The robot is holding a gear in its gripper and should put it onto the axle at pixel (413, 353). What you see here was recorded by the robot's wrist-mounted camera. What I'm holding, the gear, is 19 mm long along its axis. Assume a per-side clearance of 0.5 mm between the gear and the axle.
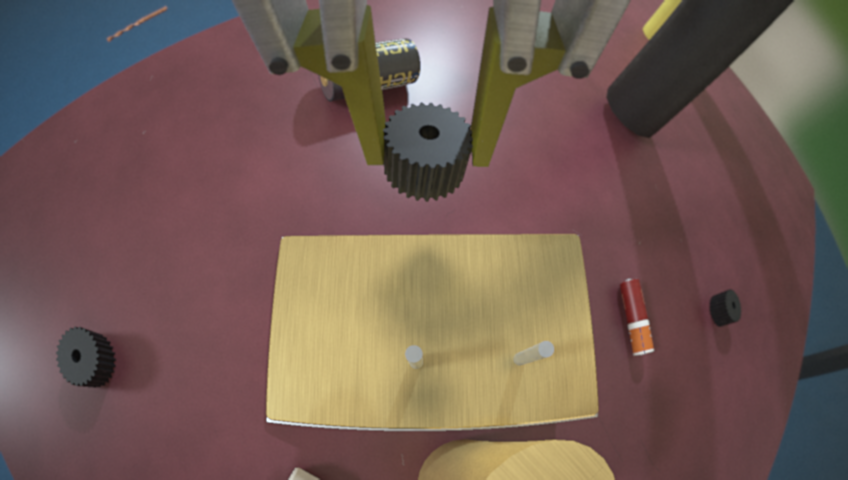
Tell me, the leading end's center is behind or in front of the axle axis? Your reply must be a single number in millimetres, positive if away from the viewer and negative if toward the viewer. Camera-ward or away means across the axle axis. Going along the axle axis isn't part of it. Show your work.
Leading end at x=424, y=167, axle at x=413, y=353
Gap along the axis ≈ 17.1 mm
Pushed straight on, it lands at x=424, y=191
Its miss has a component of 163.3 px away from the viewer
Scale that way ≈ 2.6 px/mm
Offset = 163.3 / 2.6 = 62.8 mm
So: 62.8
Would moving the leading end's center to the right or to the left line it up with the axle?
Left
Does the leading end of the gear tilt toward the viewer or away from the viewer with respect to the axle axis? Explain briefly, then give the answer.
If it were straight, the gear would be seen about 34° from end-on
It's seen about 39° from end-on
Its tail end leans 39 - 34 = 5° away from the viewer, so its leading end points toward the viewer
So: Toward
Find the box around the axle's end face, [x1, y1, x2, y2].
[405, 345, 422, 362]
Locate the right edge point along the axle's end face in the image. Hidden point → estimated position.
x=422, y=353
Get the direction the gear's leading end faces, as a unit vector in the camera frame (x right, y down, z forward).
[-0.10, 0.46, 0.89]
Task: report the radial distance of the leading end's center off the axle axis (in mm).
63.1
